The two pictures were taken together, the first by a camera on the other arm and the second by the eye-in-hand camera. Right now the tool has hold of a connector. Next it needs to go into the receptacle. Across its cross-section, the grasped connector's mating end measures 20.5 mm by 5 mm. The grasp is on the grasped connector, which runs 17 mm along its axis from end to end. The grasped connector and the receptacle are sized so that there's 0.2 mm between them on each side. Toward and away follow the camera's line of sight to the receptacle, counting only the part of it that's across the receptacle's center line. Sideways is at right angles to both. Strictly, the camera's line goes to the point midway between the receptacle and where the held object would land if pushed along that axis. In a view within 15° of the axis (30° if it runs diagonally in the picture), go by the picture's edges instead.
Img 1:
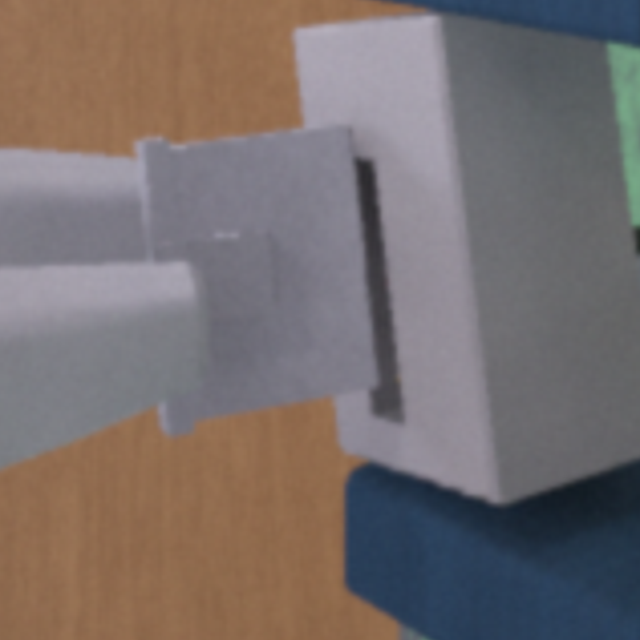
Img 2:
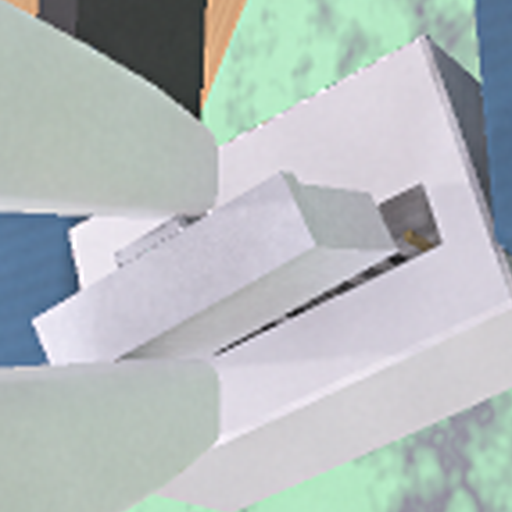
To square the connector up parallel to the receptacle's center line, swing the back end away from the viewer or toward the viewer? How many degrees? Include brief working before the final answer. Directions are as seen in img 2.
Leading end at (275, 284)
10 mm back along its center line: (213, 284)
If it were straight, that would be at (203, 249)
The difference has a component of 21.5 px toward the viewer
At about 11.15 px/mm, that's 21.5 / 11.15 = 1.9 mm
Its back end leans asin(1.9 / 10) = 11° that way, so its leading end points away from the viewer
Final answer: 11 degrees away
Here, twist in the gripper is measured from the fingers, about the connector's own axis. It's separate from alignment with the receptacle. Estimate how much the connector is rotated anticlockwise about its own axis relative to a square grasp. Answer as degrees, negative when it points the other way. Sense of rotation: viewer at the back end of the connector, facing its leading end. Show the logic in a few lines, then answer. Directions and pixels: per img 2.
Across its leading end, its midline runs from (262, 255) to (288, 313)
Square in the fingers, that would run from (275, 251) to (275, 316)
So it's rolled about 26° anticlockwise
Final answer: 26
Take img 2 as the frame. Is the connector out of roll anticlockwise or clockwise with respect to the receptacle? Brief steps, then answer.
Across its leading end, its midline runs from (262, 255) to (288, 313)
Matched to the receptacle, that would run from (263, 254) to (287, 313)
So it's rolled about 2° anticlockwise
Final answer: Anticlockwise
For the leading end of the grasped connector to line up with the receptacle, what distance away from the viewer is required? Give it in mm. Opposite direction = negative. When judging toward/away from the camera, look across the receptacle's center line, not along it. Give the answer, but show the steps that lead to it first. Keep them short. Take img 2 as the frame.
Img 2: leading end at (275, 284), receptacle at (315, 271)
Img 1: leading end at (358, 251), receptacle at (373, 287)
Let g be the gap along the axis, d the offset away from img 2's camera, and s the offset downward in img 2
s ≈ 2.3 mm
In img 2 it looks 2.3 mm out along the axis: 0.56 g + 0.83 d - 0.01 s = 2.3
In img 1 it looks 0.5 mm out along the axis: 0.88 g - 0.41 d + 0.24 s = 0.5
Solving: g = 0.9 mm, d = 2.2 mm
Final answer: -2.2
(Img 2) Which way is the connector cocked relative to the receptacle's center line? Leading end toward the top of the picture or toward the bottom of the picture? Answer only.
Up
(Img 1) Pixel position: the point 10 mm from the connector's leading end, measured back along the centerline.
(236, 270)
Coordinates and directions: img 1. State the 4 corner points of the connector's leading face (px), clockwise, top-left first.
(338, 123), (351, 123), (380, 387), (365, 378)
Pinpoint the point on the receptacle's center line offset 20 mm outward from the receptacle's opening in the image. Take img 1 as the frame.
(141, 343)
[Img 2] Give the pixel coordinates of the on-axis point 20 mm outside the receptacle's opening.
(167, 193)
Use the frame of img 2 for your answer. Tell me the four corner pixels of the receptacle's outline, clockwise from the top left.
(197, 296), (422, 182), (443, 243), (213, 357)
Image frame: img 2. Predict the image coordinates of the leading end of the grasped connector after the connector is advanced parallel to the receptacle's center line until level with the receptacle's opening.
(281, 287)
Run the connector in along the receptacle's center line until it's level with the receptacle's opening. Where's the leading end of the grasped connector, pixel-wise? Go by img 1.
(368, 249)
